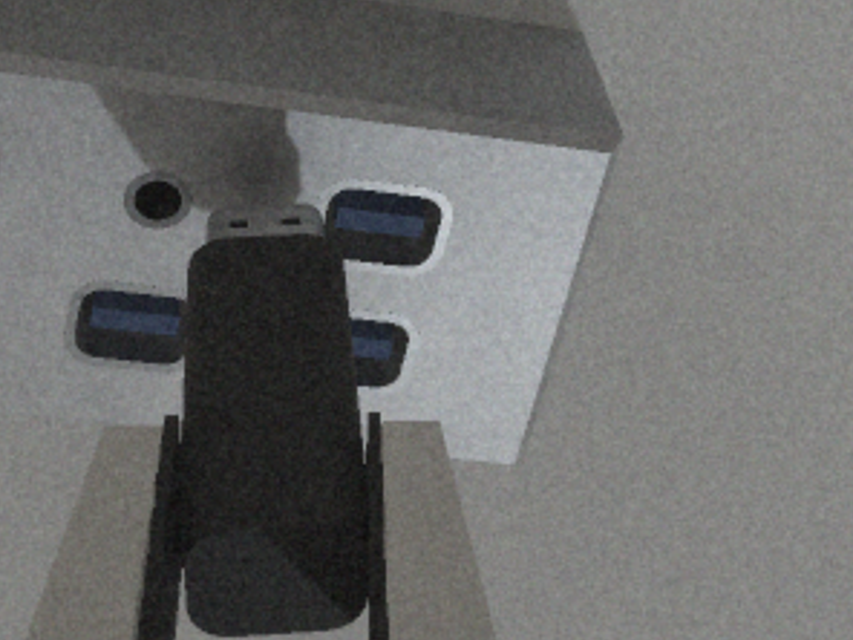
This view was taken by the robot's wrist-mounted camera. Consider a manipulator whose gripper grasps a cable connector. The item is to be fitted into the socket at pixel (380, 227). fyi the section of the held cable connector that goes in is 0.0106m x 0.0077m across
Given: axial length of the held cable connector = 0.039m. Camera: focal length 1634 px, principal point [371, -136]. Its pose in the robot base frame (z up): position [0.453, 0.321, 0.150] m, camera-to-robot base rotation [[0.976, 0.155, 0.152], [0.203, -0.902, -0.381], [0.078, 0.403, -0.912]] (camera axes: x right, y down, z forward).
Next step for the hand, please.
Roll the cable connector 12 degrees clockwise, as seen from its tail end. Move the cable connector 10.8 mm right and 3.5 mm farther from the camera. Then guide it straight in.
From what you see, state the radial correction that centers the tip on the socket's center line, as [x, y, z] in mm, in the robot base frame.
[11.4, -0.6, 0.0]
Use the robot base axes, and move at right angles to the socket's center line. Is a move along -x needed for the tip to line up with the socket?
no
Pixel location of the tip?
[265, 237]
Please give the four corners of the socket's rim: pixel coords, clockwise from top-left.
[332, 185], [446, 199], [428, 269], [315, 255]
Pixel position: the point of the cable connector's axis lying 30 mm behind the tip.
[273, 482]
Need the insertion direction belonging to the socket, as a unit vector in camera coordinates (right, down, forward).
[-0.08, -0.40, 0.91]
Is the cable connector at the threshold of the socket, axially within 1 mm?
no
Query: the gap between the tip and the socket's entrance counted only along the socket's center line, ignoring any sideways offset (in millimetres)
4.5 mm
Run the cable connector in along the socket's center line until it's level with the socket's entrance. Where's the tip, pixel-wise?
[264, 208]
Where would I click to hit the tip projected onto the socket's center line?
[385, 257]
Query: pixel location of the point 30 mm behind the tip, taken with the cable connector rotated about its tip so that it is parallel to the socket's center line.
[272, 482]
